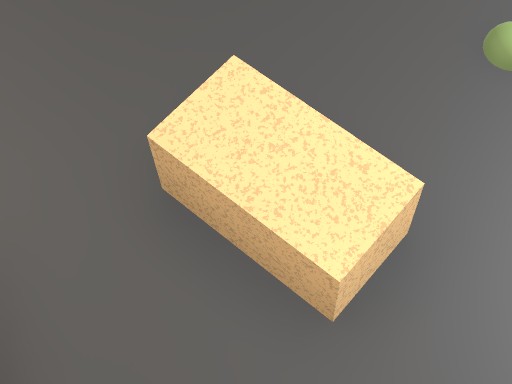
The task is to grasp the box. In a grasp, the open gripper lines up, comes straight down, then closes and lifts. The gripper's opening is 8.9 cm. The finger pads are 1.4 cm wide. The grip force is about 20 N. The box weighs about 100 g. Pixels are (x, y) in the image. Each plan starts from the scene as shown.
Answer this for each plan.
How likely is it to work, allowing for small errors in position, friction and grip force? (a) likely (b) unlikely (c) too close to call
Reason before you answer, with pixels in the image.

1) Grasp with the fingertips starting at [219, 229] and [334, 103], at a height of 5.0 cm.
Way in: clear.
The fingers overlap it by 0.3 cm from their tips.
Width at the pads: 6.3 cm
Once gripped, the pads press on it head-on.
Weight: about 100 g
Center of mass: [282, 186], 0.1 cm horizontally from the middle of where it's gripped
The pads can hold that.
Answer: a

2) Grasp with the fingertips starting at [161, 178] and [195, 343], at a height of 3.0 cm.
Way in: a finger hits the box at [166, 151].
Answer: b

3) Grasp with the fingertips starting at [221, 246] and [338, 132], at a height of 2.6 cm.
Way in: clear.
The fingers overlap it by 2.8 cm from their tips.
Width at the pads: 6.4 cm
Once gripped, the pads press on it head-on.
Weight: about 100 g
Center of mass: [282, 186], 0.2 cm horizontally from the middle of where it's gripped
The pads can hold that.
Answer: a

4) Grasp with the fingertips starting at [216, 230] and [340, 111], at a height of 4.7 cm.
Way in: clear.
The fingers overlap it by 0.7 cm from their tips.
Width at the pads: 6.4 cm
Once gripped, the pads press on it head-on.
Weight: about 100 g
Center of mass: [282, 186], 0.1 cm horizontally from the middle of where it's gripped
The pads can hold that.
Answer: a

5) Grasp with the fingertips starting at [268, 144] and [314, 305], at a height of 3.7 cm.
Way in: a finger hits the box at [253, 126].
Answer: b

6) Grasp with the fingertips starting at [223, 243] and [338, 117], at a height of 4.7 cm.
Way in: clear.
The fingers overlap it by 0.7 cm from their tips.
Width at the pads: 6.4 cm
Once gripped, the pads press on it head-on.
Weight: about 100 g
Center of mass: [282, 186], 0.5 cm horizontally from the middle of where it's gripped
The pads can hold that.
Answer: a
